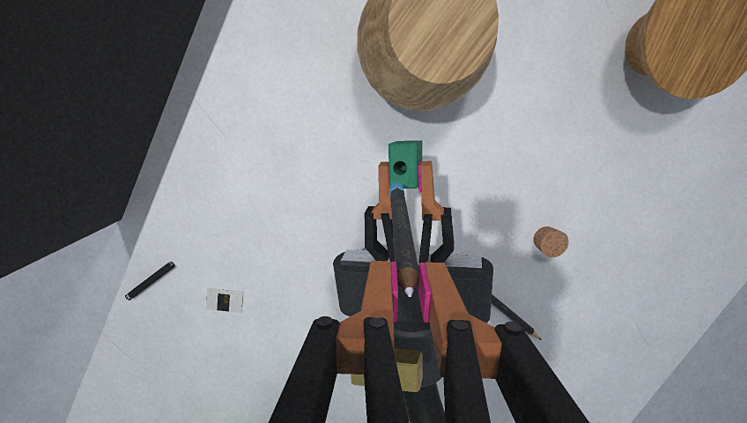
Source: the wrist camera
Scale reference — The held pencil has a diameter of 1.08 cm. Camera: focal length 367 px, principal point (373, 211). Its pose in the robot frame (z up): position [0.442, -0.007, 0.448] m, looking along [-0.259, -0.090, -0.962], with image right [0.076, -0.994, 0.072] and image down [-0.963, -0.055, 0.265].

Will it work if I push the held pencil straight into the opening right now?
No. Tilt the held pencil's tail end 11.6 degrees left and 4.7 degrees toward the top of the picture, pivoting on its leading end. Move the held pencil 0.7 mm left and 13.6 mm toward the top of the picture. Then slide it straight in.
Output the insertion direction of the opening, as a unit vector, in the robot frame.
[0.00, -0.30, -0.95]
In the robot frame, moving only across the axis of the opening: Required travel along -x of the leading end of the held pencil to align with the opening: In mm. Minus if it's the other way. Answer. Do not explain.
-13.5
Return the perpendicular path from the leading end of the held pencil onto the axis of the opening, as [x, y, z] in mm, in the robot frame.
[13.5, 1.6, -0.5]
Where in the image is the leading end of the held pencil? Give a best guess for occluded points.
(396, 189)
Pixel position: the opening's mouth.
(400, 168)
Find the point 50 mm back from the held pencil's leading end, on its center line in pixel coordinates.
(399, 210)
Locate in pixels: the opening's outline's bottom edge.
(399, 175)
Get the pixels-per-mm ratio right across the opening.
1.2
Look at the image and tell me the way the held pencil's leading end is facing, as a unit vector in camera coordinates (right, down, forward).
[0.03, -0.32, 0.95]
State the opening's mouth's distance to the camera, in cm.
29.4 cm
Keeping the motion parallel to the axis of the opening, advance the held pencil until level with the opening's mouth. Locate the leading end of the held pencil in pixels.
(400, 185)
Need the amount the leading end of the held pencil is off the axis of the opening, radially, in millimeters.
13.6 mm
